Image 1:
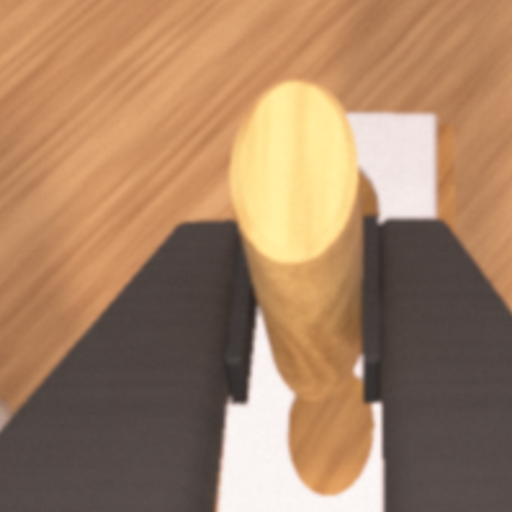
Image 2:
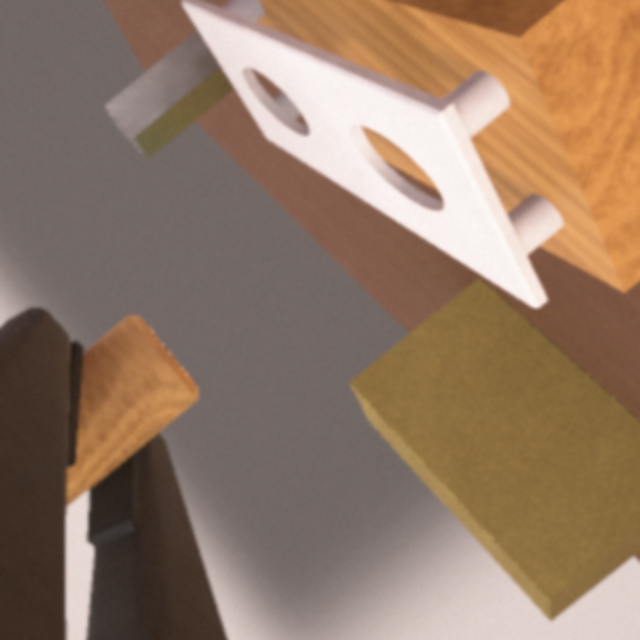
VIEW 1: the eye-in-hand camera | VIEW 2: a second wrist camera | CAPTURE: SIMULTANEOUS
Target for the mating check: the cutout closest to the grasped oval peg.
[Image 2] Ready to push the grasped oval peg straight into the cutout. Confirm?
Yes. It's lined up and straight, so slide it straight in.
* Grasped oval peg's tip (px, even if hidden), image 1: x=317, y=326
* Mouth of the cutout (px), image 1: x=330, y=426
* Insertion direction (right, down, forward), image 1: [0.01, 0.51, 0.86]
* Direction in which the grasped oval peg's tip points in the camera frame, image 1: [0.01, 0.50, 0.87]
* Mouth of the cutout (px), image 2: x=395, y=167
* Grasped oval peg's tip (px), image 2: x=168, y=351
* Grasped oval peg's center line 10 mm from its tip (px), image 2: x=104, y=403
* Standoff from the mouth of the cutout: 35.1 mm
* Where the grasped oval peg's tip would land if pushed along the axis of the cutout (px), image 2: x=395, y=167
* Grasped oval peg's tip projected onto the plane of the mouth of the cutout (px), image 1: x=330, y=426
